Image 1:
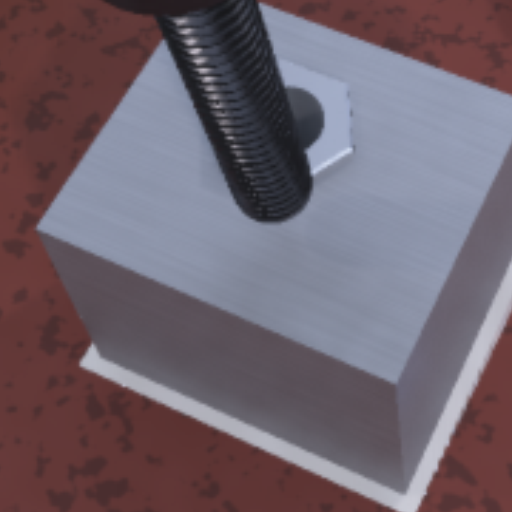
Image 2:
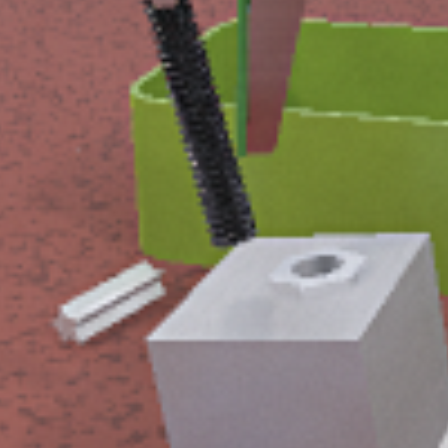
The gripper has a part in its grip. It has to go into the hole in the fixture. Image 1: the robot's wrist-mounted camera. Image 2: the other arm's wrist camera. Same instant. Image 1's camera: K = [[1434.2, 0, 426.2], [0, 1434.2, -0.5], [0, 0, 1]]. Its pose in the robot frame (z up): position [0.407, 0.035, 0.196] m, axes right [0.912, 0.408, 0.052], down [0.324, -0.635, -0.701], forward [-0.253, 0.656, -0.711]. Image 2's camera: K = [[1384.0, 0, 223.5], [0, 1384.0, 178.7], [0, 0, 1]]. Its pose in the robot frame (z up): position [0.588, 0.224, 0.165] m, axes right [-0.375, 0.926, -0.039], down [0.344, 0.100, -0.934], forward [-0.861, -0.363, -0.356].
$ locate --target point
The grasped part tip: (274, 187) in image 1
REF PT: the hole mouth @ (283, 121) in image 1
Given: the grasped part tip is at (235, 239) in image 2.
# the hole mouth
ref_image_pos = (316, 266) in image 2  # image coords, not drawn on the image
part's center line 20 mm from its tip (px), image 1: (245, 112)
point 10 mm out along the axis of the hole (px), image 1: (275, 79)
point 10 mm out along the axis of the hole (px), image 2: (308, 220)
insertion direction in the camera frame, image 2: [0.19, 0.94, 0.29]
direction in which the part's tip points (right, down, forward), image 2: [0.27, 0.93, 0.24]
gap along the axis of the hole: 9.1 mm
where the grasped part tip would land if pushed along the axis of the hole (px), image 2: (243, 281)
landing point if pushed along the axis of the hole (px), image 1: (281, 223)

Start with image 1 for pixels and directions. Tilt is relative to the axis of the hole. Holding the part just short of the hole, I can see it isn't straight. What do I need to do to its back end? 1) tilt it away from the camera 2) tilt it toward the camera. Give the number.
1

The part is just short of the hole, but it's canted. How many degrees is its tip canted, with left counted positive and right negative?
-4°

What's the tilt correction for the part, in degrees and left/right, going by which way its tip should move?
4° left

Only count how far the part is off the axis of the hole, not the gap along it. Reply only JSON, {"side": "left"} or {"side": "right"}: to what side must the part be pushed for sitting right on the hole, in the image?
{"side": "right"}

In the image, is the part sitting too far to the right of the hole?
No

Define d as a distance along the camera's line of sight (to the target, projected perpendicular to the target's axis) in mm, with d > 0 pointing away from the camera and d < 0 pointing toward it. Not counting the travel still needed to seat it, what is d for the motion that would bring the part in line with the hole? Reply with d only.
14.8

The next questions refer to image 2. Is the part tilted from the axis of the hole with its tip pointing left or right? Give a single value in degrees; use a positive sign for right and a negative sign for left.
5

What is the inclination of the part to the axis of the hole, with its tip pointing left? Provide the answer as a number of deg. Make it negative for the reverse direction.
-5

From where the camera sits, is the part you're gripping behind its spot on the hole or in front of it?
In front

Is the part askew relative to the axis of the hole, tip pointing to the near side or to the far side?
near side

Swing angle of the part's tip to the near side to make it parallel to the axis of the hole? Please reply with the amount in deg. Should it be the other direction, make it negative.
-3
